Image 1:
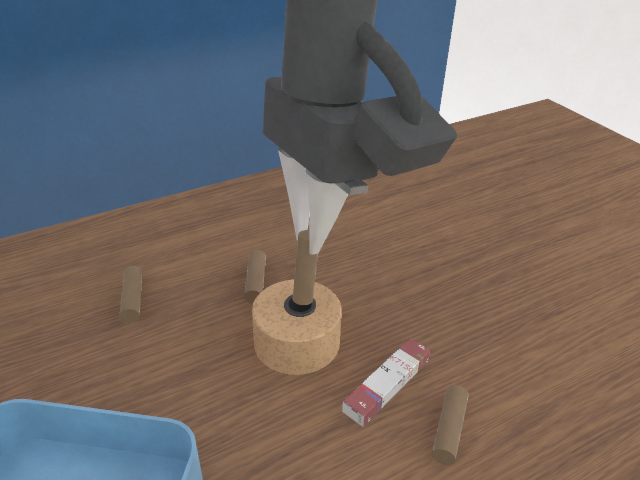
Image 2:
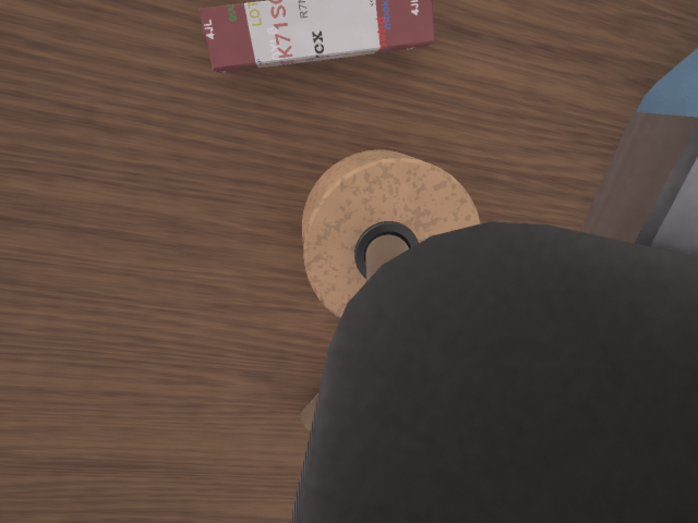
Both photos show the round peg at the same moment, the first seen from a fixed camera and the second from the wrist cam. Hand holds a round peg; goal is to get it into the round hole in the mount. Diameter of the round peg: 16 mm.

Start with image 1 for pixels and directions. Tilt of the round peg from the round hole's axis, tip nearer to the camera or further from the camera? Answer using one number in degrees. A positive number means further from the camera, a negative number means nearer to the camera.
-8
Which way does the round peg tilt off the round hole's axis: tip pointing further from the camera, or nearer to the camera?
Nearer
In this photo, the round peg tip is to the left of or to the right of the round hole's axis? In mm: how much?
2 mm right
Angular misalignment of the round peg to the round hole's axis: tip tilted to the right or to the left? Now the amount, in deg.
5 degrees left
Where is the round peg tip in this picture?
(302, 299)
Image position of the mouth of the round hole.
(300, 303)
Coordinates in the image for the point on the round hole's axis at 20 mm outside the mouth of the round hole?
(300, 284)
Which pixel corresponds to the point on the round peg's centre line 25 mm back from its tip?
(305, 272)
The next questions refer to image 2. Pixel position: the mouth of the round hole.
(388, 254)
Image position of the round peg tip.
(387, 255)
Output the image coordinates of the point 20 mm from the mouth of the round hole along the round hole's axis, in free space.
(400, 273)
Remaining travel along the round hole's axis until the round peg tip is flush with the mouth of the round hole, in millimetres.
5 mm
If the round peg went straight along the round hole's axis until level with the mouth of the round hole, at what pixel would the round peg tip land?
(384, 251)
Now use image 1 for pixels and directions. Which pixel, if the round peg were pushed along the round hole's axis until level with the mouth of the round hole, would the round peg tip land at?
(302, 304)
